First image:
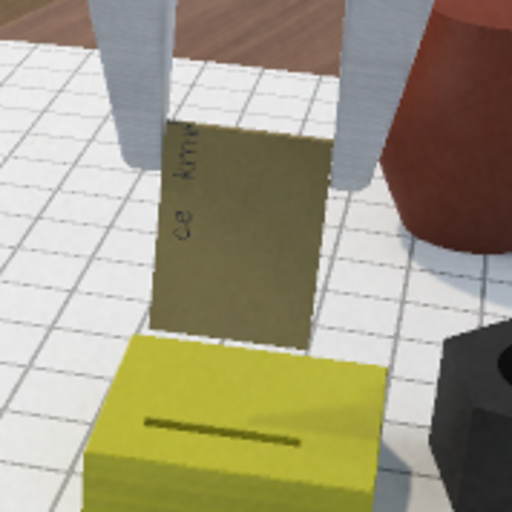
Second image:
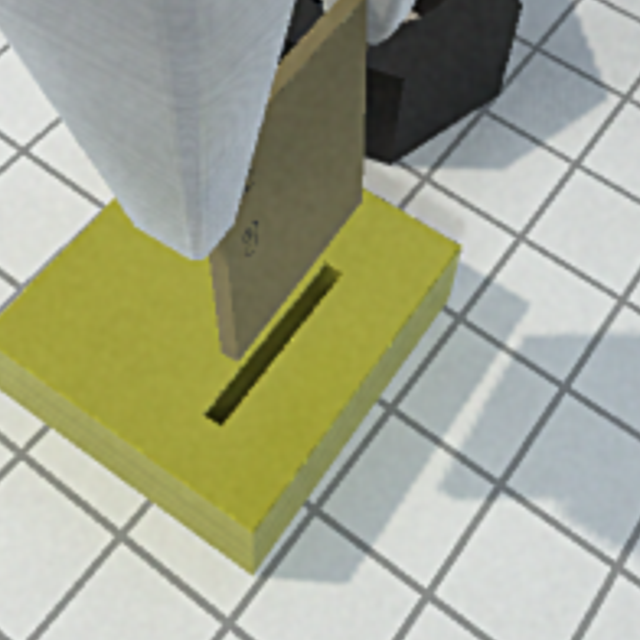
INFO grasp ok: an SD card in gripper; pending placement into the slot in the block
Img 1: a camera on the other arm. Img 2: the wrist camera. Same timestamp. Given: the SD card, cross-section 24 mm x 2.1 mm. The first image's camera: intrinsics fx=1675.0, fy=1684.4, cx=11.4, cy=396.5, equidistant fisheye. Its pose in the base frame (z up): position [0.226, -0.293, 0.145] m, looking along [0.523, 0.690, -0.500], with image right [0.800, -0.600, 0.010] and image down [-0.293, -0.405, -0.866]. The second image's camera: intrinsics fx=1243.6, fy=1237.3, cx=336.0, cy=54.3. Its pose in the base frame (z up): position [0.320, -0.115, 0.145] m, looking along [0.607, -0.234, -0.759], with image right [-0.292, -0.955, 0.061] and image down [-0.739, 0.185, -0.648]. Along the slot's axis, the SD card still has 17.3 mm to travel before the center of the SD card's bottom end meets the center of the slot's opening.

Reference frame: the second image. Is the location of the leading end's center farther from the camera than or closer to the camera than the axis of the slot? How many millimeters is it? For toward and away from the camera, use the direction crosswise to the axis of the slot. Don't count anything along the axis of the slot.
Closer, 1.2 mm

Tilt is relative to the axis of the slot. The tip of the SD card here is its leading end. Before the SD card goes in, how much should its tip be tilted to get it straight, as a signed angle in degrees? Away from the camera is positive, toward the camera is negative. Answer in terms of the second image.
+3°

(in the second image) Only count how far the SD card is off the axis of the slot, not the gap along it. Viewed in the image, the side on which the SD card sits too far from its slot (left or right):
Right

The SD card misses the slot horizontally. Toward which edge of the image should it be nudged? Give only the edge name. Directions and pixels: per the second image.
left

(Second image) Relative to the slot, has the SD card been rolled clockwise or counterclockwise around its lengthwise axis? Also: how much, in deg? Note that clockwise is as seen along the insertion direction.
Counterclockwise, 2 degrees

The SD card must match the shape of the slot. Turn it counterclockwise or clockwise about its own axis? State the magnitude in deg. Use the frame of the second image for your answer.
Clockwise, 2 degrees
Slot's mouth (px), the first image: x=222, y=431
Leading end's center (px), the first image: x=228, y=338
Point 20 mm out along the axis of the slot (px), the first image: x=232, y=316
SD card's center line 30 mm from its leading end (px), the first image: x=248, y=143
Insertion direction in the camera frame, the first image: [-0.01, 0.87, 0.50]
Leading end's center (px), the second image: x=295, y=274
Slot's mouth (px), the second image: x=276, y=340
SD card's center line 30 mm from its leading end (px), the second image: x=287, y=83
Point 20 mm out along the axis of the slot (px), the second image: x=281, y=250
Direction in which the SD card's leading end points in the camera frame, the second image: [0.00, 0.69, 0.72]
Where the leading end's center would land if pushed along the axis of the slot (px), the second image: x=290, y=349
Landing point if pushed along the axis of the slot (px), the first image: x=220, y=438

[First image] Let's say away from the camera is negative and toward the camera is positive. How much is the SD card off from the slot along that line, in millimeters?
+2.0 mm

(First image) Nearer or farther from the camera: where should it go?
farther
